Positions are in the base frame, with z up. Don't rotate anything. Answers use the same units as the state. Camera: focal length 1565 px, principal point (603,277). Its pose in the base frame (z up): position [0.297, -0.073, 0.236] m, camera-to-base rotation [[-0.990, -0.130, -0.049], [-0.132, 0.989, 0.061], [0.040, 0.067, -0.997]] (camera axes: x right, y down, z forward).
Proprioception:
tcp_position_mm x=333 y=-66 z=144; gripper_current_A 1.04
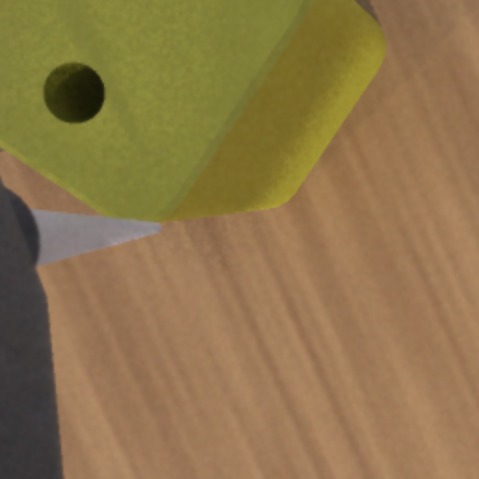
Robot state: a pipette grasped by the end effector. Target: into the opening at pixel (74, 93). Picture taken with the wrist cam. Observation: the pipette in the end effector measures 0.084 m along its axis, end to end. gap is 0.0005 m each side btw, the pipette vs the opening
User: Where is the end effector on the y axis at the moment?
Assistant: -66 mm
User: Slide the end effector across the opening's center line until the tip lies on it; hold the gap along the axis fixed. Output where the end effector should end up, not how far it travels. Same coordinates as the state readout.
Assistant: x=345 y=-78 z=144
